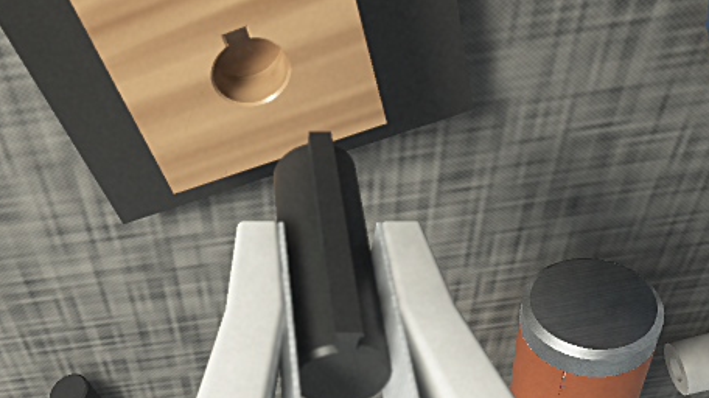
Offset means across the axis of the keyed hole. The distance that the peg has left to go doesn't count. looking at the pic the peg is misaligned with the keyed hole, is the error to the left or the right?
to the right
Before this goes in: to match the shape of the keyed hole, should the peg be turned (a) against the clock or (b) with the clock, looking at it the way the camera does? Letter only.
a
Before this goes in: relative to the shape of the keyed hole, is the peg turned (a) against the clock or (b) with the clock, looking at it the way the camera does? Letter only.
b
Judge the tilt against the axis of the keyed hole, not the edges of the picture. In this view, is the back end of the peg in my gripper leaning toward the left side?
Yes
